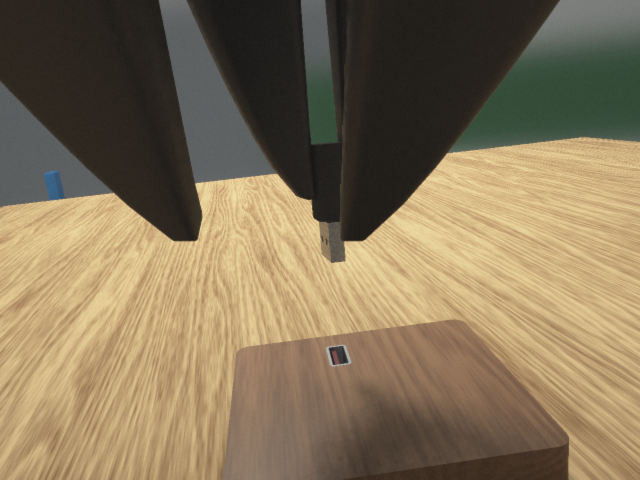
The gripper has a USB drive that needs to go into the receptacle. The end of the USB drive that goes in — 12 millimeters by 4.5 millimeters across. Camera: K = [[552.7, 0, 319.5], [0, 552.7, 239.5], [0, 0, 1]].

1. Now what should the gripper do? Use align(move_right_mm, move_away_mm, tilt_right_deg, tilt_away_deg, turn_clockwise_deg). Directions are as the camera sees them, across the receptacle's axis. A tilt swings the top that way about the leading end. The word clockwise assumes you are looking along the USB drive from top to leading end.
align(-1.3, 0.1, -1, -3, 8)
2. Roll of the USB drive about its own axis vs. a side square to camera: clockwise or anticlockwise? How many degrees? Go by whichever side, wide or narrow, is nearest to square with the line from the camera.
anticlockwise, 13°
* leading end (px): [333, 258]
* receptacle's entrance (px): [338, 355]
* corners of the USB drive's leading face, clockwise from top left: [321, 255], [335, 253], [346, 261], [331, 263]
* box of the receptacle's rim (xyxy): [328, 345, 348, 365]
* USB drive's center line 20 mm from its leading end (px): [328, 191]
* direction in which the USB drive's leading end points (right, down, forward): [0.08, 0.98, 0.19]
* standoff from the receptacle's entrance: 31.7 mm
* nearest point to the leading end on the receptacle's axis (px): [328, 258]
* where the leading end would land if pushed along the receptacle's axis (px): [342, 354]
